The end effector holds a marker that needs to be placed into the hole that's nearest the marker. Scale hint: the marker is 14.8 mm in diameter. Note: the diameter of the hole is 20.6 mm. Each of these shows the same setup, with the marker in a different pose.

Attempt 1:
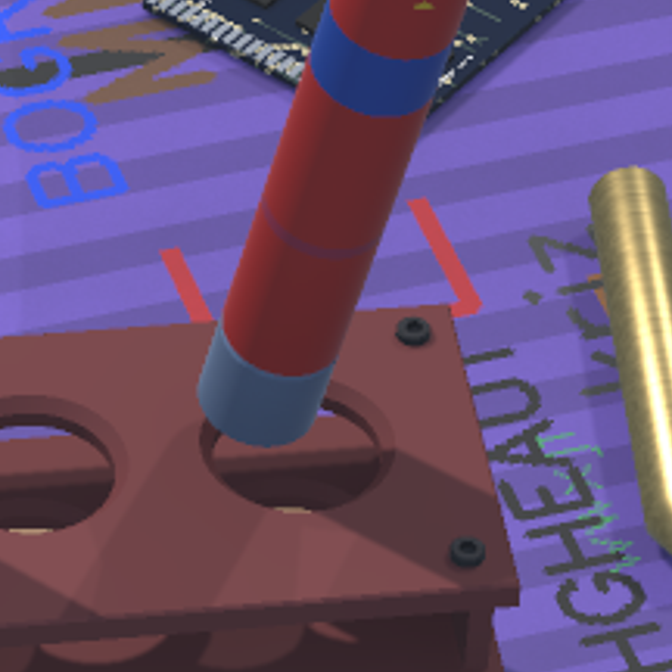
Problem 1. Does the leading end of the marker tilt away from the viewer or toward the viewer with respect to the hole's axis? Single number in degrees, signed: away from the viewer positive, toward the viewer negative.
+7
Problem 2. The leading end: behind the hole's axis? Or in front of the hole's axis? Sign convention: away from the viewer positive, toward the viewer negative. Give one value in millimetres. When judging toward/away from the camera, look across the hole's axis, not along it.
+1.8

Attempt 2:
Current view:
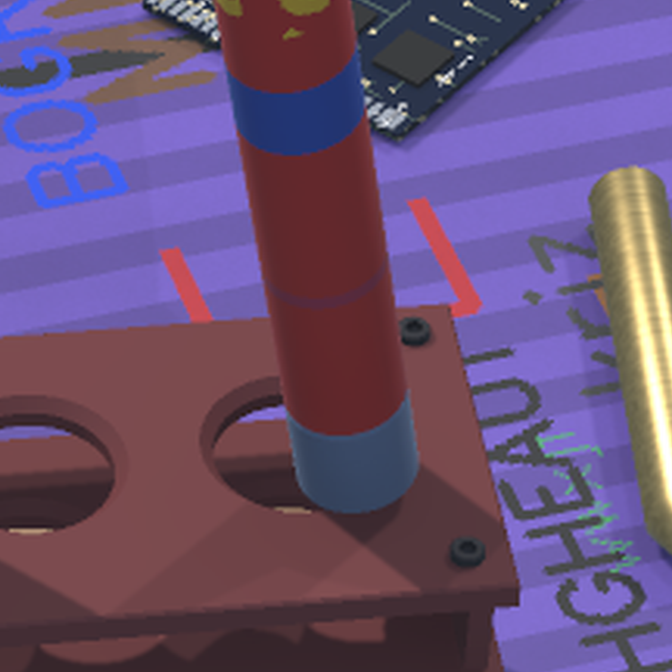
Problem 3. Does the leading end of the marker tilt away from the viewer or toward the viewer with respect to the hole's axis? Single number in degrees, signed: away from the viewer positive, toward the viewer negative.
+4
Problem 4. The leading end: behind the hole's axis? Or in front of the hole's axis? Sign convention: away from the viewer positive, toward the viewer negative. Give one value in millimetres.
-5.6

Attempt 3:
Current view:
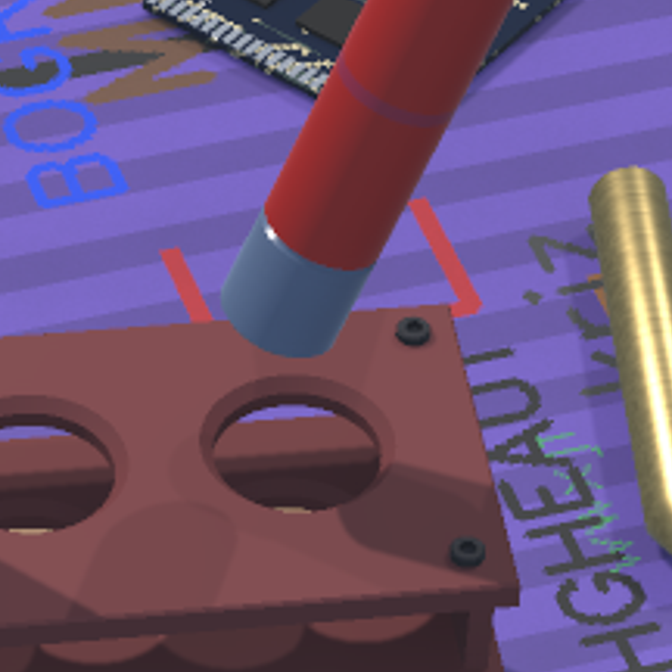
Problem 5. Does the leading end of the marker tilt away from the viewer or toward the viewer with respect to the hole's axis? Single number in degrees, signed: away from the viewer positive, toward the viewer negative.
-6
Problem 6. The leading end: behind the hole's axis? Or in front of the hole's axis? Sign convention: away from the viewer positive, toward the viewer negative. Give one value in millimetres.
-1.6

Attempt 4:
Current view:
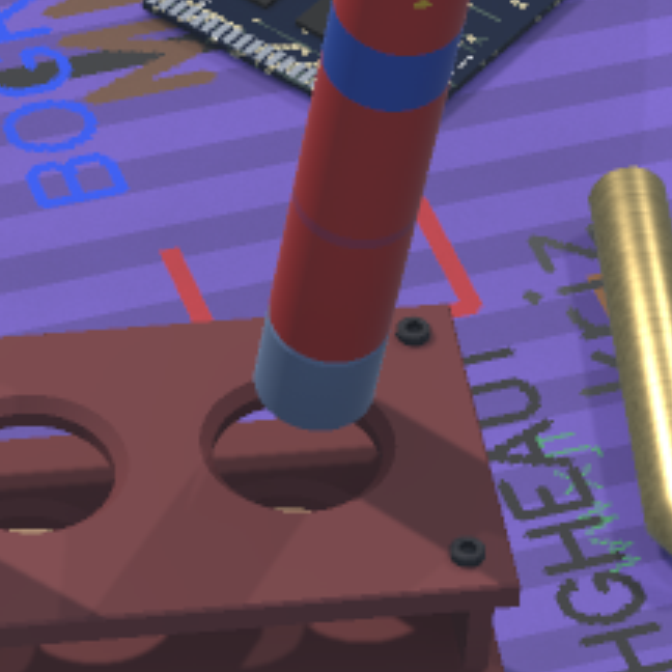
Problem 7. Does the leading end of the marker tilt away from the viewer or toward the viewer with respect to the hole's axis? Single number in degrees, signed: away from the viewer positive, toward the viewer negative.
+10
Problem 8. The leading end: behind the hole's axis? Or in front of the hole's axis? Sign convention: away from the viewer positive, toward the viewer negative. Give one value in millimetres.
+4.6

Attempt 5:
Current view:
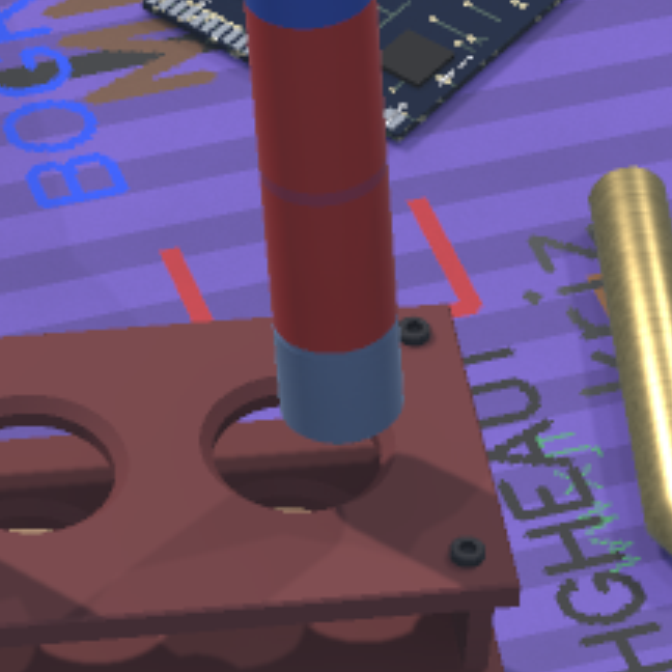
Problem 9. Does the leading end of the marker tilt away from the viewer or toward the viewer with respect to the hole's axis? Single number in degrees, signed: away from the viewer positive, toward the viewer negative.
-3
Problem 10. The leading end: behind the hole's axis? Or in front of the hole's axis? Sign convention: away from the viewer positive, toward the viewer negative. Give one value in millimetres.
-4.1

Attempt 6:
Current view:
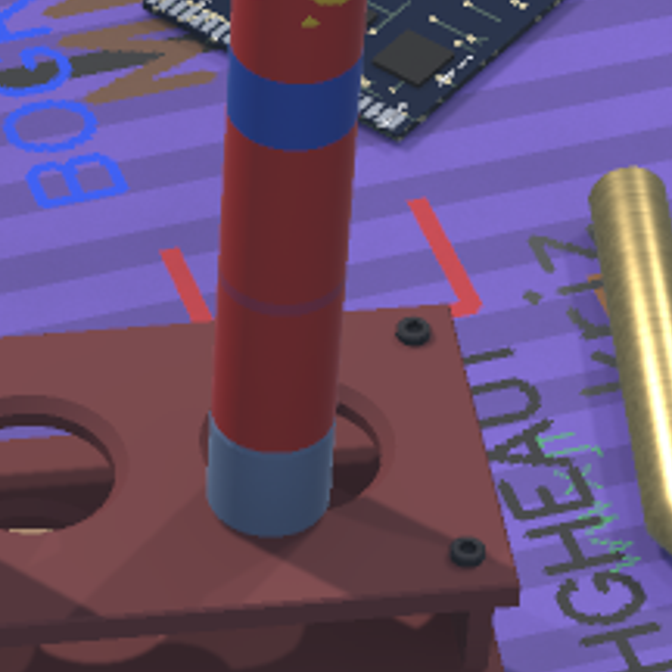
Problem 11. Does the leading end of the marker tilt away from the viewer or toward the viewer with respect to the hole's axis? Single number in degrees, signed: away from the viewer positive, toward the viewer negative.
0
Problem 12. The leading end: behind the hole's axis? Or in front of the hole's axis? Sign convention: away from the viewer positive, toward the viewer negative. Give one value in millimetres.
-10.1

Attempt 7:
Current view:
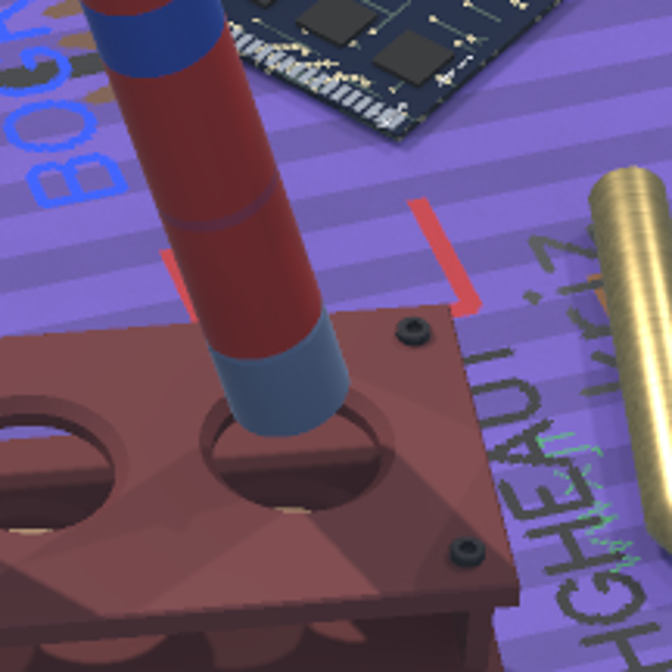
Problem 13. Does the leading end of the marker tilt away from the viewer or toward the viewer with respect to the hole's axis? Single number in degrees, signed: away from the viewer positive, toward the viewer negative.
+4
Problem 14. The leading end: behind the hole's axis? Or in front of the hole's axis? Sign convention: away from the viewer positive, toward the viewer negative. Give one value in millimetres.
+0.7

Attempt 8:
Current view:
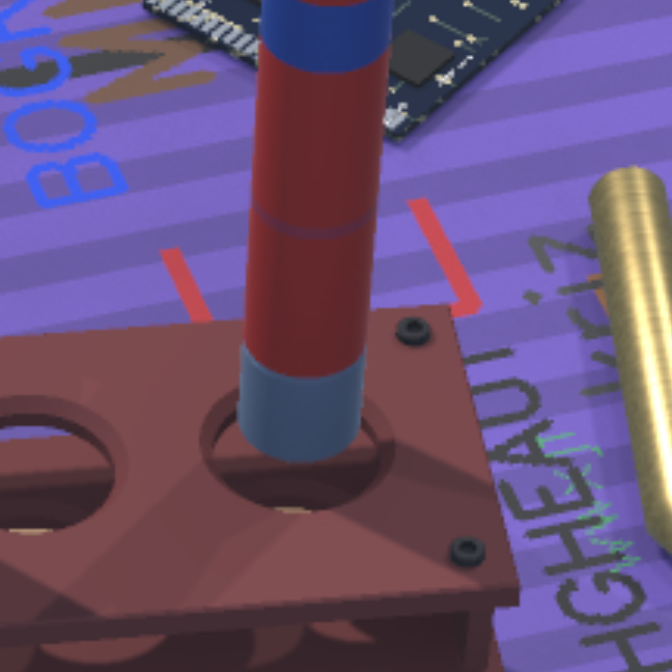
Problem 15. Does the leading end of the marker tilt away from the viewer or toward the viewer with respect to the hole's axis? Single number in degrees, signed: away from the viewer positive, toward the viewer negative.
0
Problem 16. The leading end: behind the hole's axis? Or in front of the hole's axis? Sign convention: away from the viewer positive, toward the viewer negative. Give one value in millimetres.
0.0
